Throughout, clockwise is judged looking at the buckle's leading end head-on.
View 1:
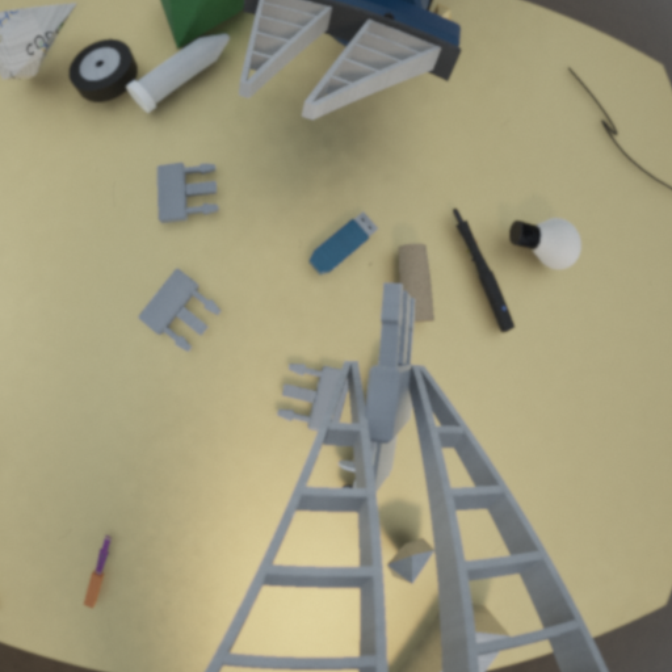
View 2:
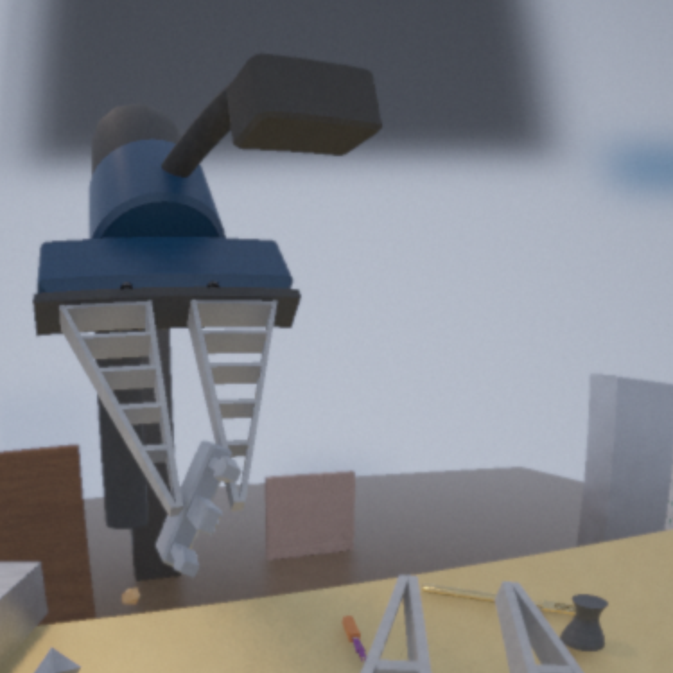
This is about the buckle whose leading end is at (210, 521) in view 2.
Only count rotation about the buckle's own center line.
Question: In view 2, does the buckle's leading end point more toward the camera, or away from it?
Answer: toward
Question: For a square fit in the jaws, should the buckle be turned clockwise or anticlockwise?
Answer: anticlockwise
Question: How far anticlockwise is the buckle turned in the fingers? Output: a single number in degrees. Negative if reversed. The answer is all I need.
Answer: -27
